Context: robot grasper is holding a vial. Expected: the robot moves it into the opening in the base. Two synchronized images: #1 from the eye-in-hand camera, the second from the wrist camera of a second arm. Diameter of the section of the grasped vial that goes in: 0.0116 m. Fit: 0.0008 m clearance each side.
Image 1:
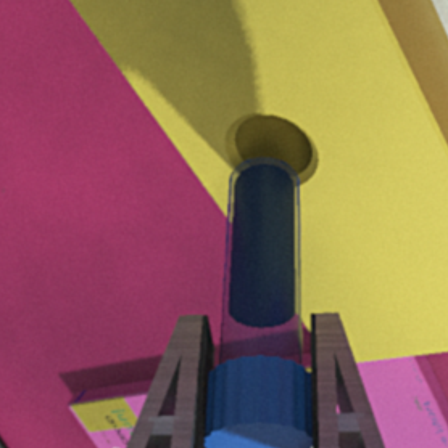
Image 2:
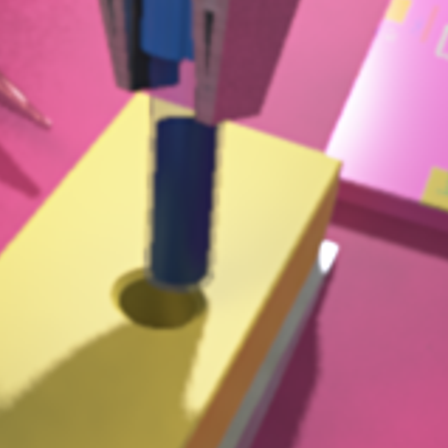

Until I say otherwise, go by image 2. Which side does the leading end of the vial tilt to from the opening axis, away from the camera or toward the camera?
Toward
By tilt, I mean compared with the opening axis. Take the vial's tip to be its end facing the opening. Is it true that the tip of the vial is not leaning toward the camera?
No
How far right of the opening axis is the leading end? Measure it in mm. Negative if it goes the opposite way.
2.9
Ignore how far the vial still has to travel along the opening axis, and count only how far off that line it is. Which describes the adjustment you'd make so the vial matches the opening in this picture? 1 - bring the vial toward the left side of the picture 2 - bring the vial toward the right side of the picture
1
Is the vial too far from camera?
Yes
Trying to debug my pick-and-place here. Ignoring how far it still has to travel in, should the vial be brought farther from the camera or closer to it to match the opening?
Closer
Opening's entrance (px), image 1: (271, 152)
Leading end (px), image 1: (264, 178)
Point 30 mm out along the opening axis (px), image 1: (214, 287)
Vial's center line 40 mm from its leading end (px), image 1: (259, 403)
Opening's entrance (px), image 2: (158, 297)
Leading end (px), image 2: (178, 279)
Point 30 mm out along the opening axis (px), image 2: (176, 139)
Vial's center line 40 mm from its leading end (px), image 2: (192, 24)
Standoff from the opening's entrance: 2.6 mm
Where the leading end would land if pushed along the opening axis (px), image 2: (176, 291)
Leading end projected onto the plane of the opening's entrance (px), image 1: (268, 168)
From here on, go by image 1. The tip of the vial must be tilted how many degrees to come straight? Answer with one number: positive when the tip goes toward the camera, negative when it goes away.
-3°
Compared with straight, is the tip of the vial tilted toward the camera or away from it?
The tip is tilted 3° toward the camera.
